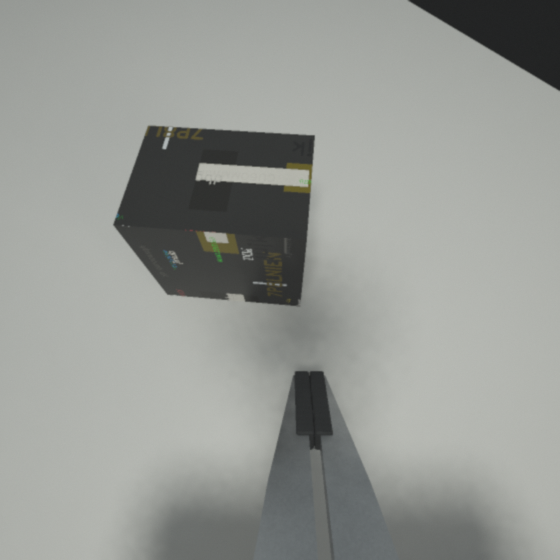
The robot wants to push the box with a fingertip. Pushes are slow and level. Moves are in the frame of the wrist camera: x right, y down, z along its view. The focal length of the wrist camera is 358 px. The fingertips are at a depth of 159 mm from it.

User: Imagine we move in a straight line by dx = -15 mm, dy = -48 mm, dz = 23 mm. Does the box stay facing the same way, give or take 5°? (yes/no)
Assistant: no
